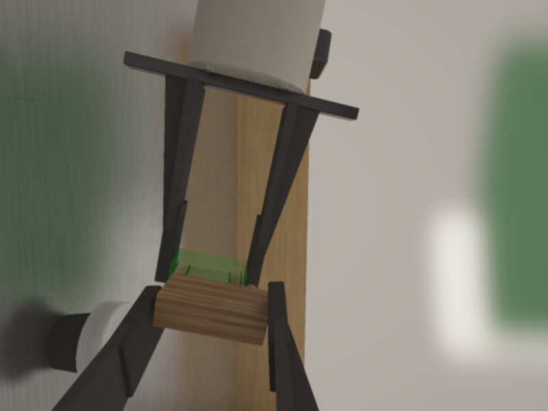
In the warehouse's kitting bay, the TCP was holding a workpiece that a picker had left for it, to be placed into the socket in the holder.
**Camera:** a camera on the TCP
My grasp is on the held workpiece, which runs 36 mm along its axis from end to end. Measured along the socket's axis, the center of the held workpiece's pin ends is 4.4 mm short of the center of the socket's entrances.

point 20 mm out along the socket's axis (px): (202, 296)
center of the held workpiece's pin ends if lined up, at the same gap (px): (206, 282)
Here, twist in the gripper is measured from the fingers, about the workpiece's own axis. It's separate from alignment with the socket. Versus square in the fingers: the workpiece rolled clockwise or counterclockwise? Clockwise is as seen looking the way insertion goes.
clockwise
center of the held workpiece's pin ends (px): (222, 284)
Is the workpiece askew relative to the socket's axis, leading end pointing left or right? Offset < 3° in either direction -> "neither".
right
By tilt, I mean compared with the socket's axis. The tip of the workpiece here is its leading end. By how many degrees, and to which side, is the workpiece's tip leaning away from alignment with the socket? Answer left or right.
4 degrees, right
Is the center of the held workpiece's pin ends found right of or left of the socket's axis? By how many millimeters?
right, 7.8 mm
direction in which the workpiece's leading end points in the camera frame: [-0.02, -0.17, 0.99]
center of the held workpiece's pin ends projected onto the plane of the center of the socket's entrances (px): (223, 281)
